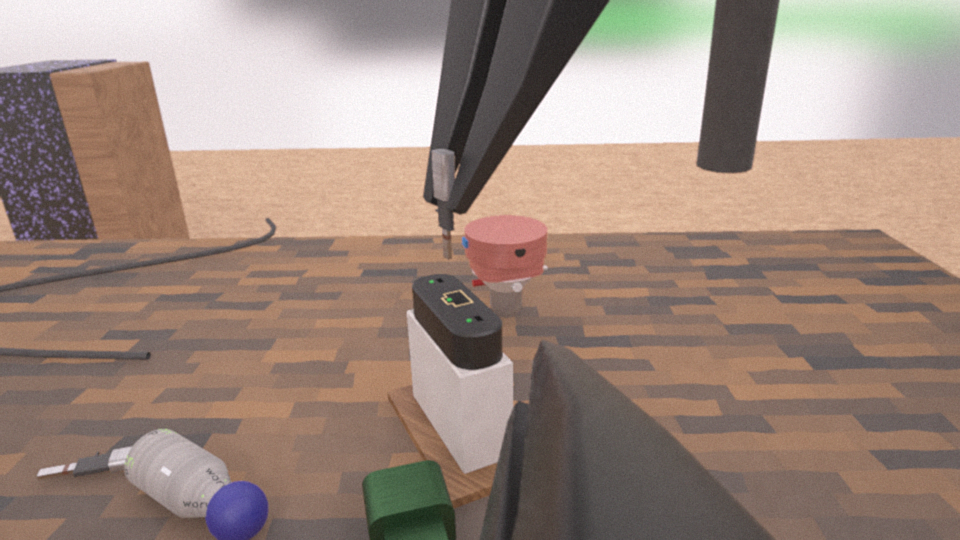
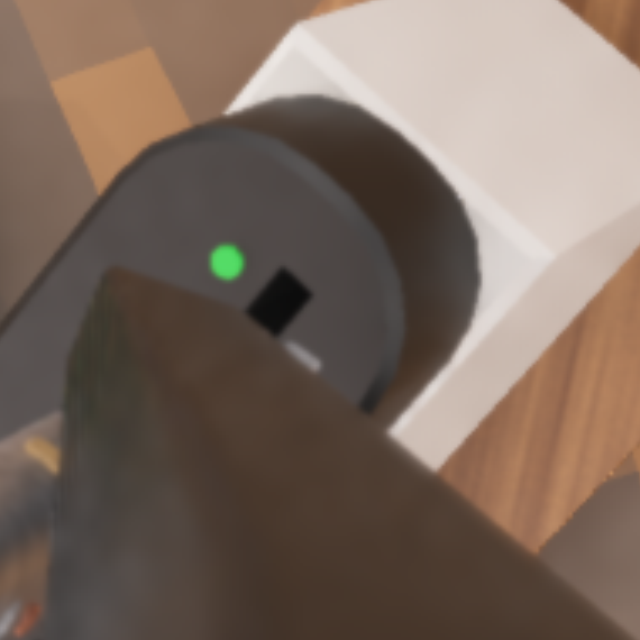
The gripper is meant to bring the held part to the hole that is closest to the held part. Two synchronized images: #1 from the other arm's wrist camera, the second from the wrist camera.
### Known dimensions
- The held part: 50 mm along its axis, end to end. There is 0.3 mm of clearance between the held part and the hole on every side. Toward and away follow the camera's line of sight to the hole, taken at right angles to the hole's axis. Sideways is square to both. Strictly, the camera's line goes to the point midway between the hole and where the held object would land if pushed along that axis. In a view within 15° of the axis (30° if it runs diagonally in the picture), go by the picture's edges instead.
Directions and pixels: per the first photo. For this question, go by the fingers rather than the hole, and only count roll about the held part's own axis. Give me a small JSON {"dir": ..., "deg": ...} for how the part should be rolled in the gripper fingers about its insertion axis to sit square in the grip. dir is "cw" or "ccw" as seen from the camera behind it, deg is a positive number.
{"dir": "ccw", "deg": 6}

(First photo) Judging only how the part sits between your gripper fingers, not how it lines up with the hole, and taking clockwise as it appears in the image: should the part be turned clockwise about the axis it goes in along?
No

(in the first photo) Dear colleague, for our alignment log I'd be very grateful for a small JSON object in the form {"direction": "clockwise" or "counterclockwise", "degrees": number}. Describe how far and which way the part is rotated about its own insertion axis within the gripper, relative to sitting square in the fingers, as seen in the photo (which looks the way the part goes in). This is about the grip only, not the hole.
{"direction": "clockwise", "degrees": 6}

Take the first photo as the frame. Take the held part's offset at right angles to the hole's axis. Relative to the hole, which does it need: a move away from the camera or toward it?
toward

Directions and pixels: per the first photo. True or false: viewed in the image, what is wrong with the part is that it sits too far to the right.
True

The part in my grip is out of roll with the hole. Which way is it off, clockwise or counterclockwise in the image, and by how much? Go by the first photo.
Counterclockwise, by 9°.

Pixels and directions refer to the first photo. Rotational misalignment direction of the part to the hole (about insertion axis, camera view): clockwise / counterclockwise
counterclockwise

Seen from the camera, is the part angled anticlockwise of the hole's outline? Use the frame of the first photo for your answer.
Yes
